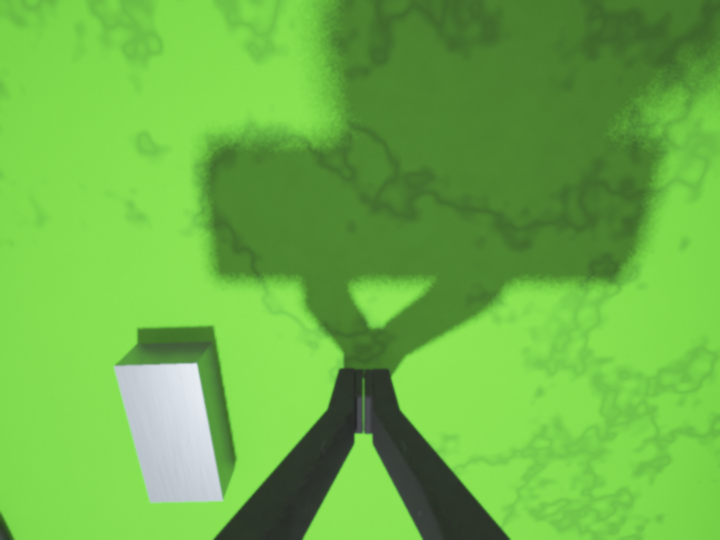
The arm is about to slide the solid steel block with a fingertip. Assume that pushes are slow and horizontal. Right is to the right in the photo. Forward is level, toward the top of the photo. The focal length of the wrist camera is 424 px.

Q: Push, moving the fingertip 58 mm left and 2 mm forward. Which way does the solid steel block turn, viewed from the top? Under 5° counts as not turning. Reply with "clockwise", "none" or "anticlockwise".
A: anticlockwise

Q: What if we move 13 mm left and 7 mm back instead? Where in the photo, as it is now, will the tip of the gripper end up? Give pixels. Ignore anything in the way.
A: [321, 405]

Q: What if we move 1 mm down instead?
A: [364, 385]

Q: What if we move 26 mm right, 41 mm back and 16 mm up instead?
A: [447, 531]
